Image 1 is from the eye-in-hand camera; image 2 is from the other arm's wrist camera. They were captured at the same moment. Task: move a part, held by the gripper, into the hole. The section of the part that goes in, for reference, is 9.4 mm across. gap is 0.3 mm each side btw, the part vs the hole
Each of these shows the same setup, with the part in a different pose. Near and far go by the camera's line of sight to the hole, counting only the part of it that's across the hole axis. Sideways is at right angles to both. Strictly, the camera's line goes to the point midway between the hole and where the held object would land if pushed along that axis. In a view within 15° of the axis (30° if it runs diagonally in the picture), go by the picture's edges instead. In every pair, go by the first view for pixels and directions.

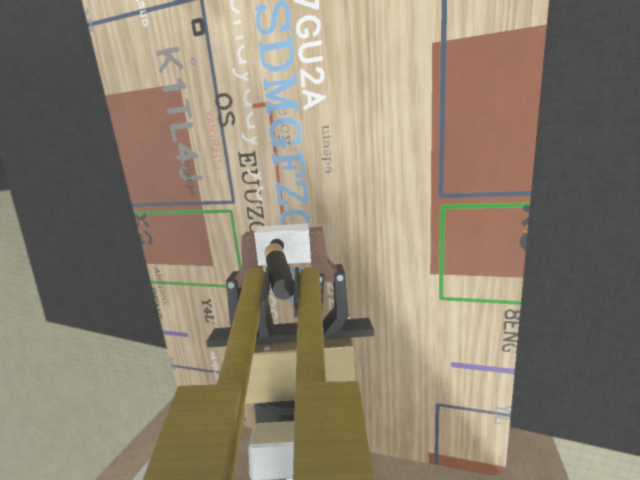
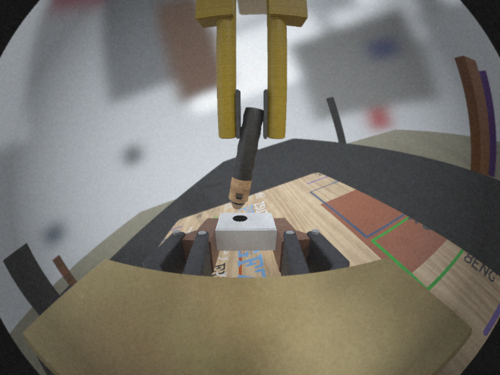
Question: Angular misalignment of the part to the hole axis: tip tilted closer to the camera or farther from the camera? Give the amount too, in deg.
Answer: 3° farther
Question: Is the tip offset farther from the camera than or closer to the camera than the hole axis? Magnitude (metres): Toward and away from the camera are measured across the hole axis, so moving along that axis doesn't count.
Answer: 0.0007 m farther
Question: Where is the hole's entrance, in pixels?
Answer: (276, 245)

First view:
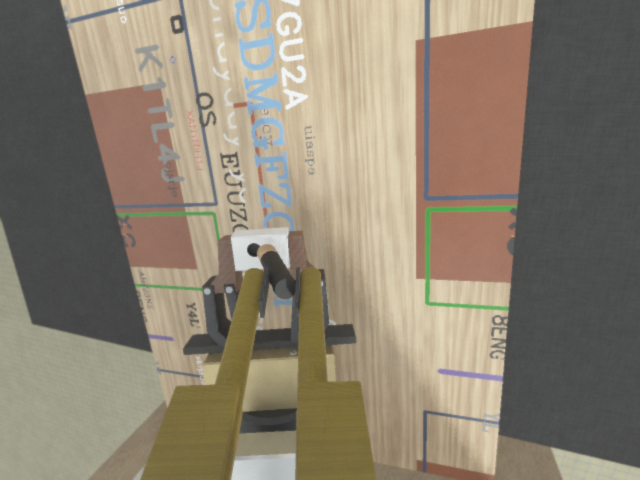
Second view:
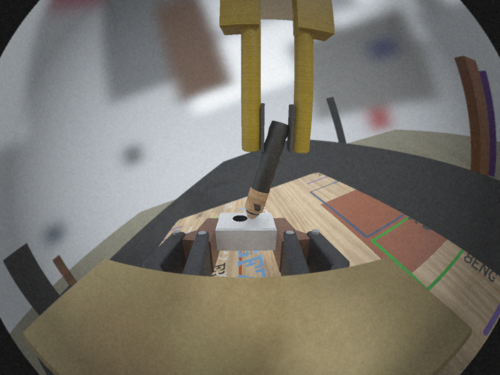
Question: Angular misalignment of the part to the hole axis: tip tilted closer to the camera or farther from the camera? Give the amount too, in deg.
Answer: 7° farther
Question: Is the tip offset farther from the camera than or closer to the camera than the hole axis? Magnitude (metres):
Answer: 0.0032 m closer
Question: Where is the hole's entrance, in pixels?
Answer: (254, 250)

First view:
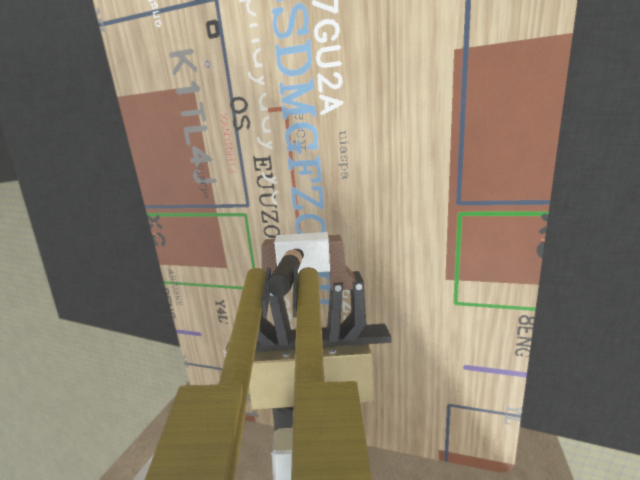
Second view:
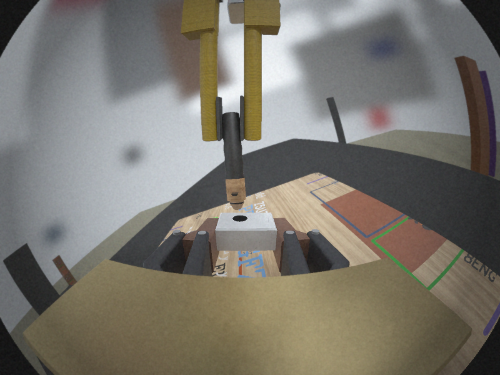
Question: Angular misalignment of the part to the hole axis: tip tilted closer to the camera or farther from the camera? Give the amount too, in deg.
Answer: 9° farther
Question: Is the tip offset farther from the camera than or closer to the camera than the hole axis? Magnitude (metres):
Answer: 0.0013 m closer
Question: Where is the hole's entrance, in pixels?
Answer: (296, 254)

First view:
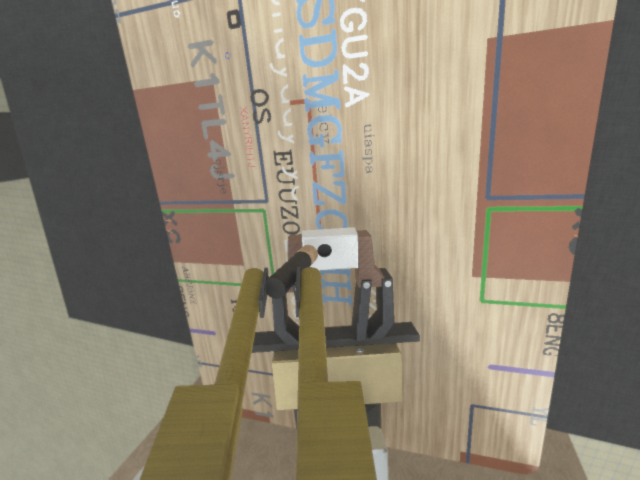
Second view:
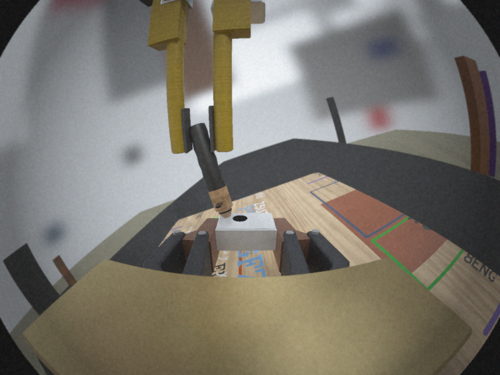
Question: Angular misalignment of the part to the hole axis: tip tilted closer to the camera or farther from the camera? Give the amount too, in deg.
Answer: 5° farther
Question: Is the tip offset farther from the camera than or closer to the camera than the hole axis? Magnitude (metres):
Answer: 0.0010 m closer
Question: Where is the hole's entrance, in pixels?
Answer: (324, 250)
